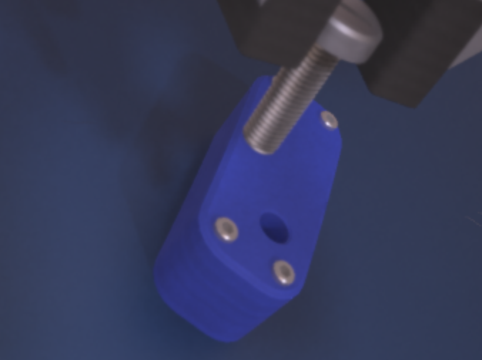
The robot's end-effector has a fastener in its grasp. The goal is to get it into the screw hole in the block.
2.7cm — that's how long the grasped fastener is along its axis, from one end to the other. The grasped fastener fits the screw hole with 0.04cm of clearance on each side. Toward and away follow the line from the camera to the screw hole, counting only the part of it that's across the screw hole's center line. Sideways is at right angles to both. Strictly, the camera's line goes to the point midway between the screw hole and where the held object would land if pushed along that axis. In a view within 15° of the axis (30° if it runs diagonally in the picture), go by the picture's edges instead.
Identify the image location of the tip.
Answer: (259, 140)
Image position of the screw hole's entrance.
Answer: (275, 226)
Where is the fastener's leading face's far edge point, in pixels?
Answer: (266, 132)
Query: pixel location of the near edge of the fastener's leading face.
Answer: (250, 147)
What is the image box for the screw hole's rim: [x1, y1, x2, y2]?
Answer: [261, 210, 290, 242]
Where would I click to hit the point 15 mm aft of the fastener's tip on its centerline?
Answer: (305, 71)
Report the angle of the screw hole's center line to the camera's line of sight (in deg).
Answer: 49.3
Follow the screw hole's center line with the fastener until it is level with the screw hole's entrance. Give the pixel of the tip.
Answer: (185, 227)
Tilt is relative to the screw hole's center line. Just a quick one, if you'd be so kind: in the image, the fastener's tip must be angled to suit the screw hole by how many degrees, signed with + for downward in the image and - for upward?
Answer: -3.6°
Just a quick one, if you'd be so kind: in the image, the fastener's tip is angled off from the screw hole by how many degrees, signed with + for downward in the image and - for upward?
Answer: +3.6°
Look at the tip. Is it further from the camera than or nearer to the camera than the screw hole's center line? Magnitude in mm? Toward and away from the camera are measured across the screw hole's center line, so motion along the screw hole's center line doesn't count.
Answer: 17.9 mm nearer
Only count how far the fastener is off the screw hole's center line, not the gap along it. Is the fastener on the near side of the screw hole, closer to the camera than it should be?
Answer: Yes
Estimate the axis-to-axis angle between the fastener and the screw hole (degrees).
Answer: 3.6
